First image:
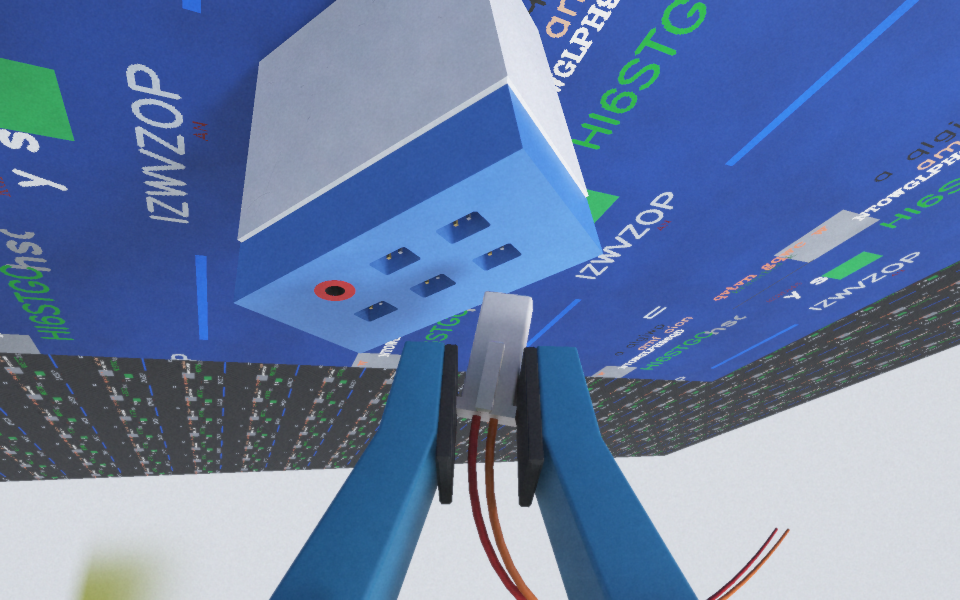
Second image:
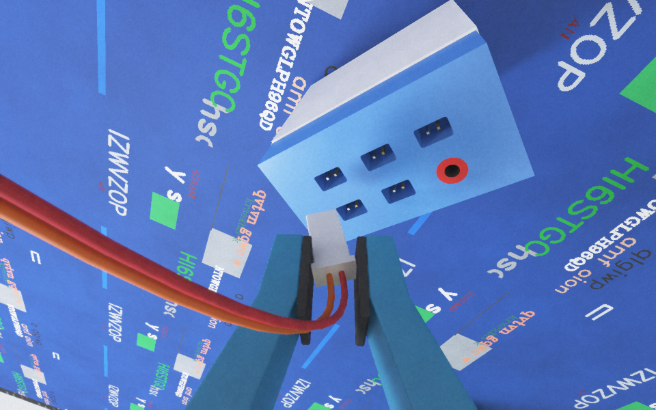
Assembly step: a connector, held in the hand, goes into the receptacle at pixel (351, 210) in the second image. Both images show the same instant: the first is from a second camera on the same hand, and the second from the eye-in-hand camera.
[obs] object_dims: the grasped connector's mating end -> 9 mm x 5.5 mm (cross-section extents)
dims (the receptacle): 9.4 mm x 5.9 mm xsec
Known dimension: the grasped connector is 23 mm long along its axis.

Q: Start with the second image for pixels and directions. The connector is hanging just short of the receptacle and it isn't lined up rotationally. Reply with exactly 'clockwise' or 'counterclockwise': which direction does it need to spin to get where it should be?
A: counterclockwise
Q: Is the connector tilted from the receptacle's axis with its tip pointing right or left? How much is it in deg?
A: Left, 18°
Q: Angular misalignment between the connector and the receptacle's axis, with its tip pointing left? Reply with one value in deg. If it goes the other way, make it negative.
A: +18
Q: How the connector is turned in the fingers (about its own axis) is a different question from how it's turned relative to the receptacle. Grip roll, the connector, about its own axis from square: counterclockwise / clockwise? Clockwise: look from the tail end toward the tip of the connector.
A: Counterclockwise
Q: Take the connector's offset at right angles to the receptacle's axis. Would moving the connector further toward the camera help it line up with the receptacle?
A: No
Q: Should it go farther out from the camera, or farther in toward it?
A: Farther out from the camera, 4 mm.
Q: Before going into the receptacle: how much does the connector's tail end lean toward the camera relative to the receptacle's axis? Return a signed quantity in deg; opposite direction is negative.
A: +7
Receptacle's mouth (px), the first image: (463, 228)
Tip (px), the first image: (509, 299)
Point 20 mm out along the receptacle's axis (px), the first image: (476, 320)
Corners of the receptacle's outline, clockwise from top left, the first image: (434, 231), (475, 210), (491, 225), (451, 244)
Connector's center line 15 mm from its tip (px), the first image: (494, 373)
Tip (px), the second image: (322, 219)
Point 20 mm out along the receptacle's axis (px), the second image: (342, 252)
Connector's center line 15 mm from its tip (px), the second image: (330, 252)
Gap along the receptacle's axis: 13 mm
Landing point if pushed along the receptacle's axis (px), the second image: (330, 193)
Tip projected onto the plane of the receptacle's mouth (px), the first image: (498, 242)
